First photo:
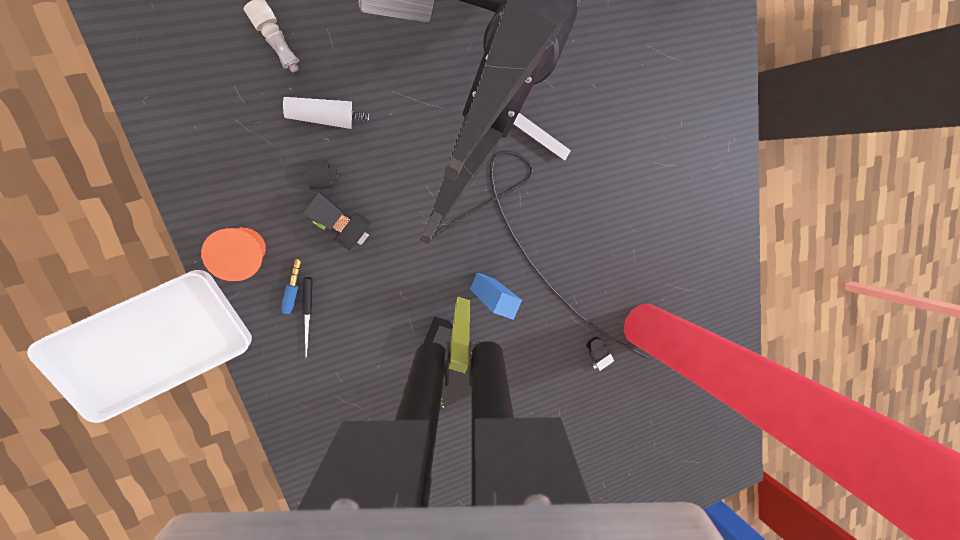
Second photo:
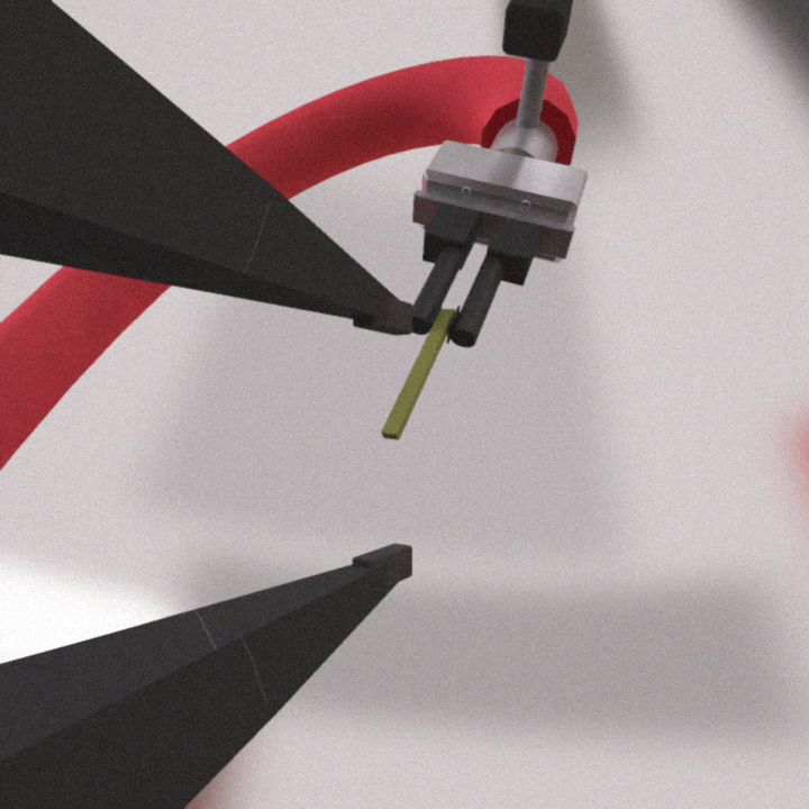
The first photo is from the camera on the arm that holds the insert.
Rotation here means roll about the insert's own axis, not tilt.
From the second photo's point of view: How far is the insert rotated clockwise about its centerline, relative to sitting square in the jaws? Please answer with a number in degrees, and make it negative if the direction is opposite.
-18
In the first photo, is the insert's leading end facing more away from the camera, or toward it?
Away
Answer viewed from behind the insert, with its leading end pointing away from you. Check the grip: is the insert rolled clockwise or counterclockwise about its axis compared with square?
Clockwise
